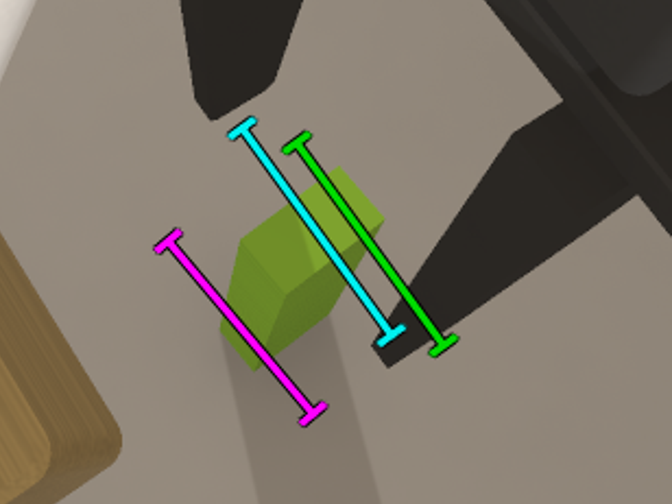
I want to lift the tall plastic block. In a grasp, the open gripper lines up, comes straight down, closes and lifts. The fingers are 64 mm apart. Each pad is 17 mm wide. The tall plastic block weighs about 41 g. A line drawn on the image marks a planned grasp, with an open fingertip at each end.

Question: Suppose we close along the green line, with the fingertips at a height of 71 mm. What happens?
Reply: It's held firmly, and lifts cleanly.
